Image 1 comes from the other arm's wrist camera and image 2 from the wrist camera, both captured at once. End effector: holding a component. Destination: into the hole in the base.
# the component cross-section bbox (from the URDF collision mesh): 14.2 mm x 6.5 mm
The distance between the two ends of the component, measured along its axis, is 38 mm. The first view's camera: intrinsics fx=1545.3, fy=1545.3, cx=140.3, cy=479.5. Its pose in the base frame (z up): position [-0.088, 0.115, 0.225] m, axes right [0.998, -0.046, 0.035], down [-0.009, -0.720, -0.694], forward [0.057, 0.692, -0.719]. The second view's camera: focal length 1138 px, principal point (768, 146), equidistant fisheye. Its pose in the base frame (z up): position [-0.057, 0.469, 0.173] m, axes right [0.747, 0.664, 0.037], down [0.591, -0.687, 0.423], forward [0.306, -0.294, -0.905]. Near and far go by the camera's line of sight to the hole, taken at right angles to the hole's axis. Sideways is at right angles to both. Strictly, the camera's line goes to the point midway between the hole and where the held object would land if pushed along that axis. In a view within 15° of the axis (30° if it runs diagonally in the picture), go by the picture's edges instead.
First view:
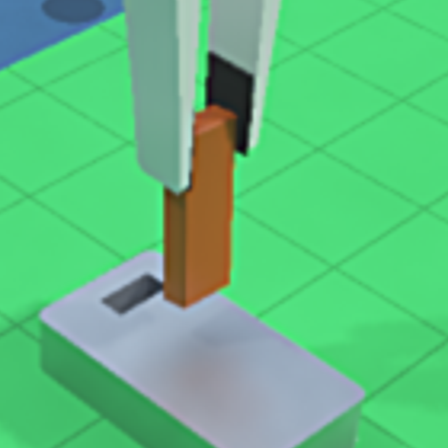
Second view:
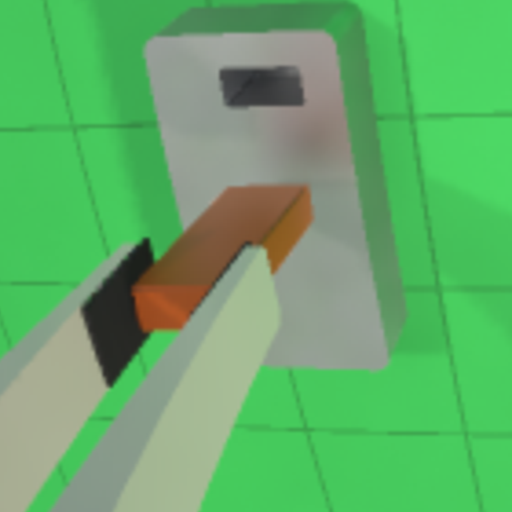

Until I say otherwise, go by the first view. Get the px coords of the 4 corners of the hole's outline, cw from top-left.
(99, 300), (147, 272), (169, 287), (120, 315)
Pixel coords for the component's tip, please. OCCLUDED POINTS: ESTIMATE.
(197, 293)
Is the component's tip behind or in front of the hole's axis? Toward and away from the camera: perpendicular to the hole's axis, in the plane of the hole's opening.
in front
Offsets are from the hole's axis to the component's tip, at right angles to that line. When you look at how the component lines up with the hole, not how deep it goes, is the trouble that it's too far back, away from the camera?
No
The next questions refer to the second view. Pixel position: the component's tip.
(270, 203)
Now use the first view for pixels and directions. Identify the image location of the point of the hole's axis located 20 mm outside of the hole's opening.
(137, 217)
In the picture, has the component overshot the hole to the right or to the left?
It has overshot to the right.
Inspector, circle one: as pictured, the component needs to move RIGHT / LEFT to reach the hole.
Left
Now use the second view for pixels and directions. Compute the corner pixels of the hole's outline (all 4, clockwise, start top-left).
(218, 68), (299, 66), (305, 105), (225, 107)
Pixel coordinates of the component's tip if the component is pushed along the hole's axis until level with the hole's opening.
(289, 177)
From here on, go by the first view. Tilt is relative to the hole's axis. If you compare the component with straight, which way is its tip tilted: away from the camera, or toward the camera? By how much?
Toward the camera, 7.0 degrees
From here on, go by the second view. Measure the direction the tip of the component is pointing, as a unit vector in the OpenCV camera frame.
[-0.09, -0.31, 0.95]
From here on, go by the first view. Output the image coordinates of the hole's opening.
(134, 293)
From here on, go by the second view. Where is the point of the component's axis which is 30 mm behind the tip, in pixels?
(203, 283)
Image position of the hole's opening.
(261, 87)
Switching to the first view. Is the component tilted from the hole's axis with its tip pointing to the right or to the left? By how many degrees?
right, 2.9 deg
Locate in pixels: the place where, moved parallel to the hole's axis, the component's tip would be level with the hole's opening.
(194, 326)
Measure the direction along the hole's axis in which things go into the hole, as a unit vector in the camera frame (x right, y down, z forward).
[-0.03, 0.69, 0.72]
